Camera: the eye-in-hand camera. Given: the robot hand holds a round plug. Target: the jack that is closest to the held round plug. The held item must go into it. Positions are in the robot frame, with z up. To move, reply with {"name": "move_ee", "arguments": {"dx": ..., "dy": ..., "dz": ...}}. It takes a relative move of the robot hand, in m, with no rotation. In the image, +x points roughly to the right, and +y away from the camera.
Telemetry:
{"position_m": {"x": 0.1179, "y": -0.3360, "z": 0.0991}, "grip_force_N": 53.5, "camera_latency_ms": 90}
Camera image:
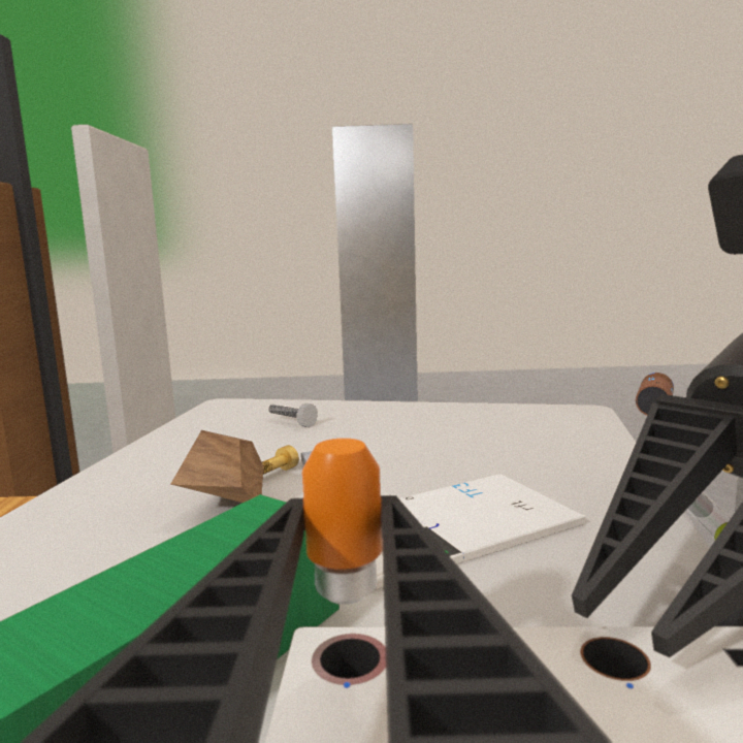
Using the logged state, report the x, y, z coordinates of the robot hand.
{"x": 0.1179, "y": -0.3360, "z": 0.0991}
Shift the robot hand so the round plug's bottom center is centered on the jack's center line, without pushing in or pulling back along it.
{"name": "move_ee", "arguments": {"dx": 0.0000, "dy": 0.0015, "dz": 0.0000}}
